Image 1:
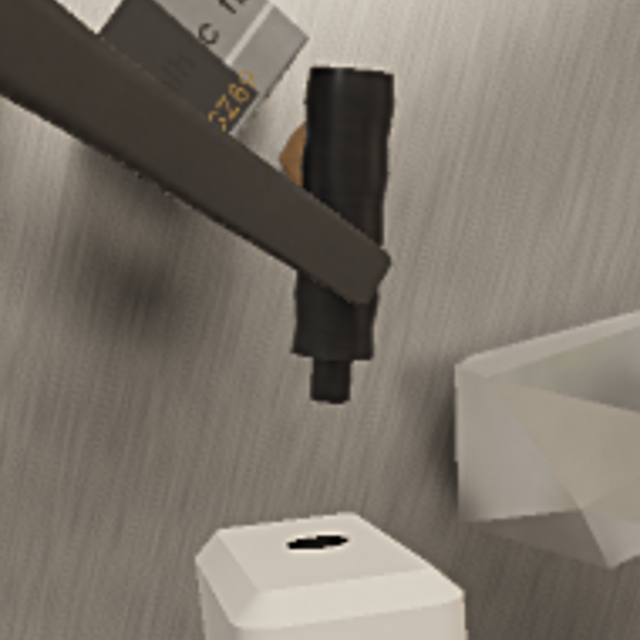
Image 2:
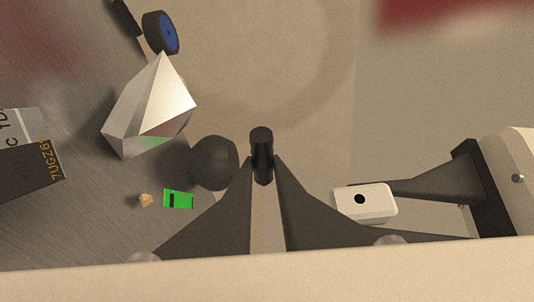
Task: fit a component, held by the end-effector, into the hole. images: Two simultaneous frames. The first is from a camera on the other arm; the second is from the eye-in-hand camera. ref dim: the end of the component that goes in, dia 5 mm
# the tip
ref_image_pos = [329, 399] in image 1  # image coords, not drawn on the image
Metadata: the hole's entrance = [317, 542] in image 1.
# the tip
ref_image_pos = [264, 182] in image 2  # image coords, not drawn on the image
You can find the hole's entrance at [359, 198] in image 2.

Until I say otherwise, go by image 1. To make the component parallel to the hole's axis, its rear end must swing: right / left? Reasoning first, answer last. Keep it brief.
Tip at [329, 399]
30 mm back along its center line: [347, 136]
If it were straight, that would be at [306, 138]
The difference has a component of 40.6 px right
At about 8.69 px/mm, that's 40.6 / 8.69 = 4.7 mm
Its rear end leans asin(4.7 / 30) = 9° that way, so its tip points left
=> left

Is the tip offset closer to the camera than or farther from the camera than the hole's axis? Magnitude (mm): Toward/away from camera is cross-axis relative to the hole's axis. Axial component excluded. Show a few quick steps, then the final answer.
Image 1: tip at [329, 399], hole at [317, 542]
Image 2: tip at [264, 182], hole at [359, 198]
Let g be the gap along the axis, d the offset away from image 1's camera, and s the offset to the right in image 1
s ≈ 2.5 mm
In image 1 it looks 17.3 mm out along the axis: 0.98 g + 0.2 d = 17.3
In image 2 it looks -43.9 mm across the axis (right is positive): -0.86 d - 0.5 s = -43.9
Solving: g = 7.5 mm, d = 49.6 mm
=> farther, 49.6 mm

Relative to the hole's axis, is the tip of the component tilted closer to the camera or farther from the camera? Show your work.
If it were straight, the component would be seen about 85° from end-on
It's seen about 79° from end-on
Its rear end leans 85 - 79 = 6° closer to the camera, so its tip points farther from the camera
=> farther

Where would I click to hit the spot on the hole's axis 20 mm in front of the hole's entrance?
[294, 301]

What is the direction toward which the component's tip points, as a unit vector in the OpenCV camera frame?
[-0.07, 0.93, 0.37]

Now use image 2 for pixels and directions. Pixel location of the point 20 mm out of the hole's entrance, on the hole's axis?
[368, 183]

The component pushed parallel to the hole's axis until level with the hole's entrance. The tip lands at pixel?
[266, 187]

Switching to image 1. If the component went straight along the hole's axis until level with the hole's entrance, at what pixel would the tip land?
[335, 462]

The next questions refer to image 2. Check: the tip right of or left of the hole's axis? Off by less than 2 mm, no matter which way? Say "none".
left

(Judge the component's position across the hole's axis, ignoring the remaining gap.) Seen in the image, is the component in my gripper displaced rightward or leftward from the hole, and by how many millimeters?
Leftward, 49.4 mm
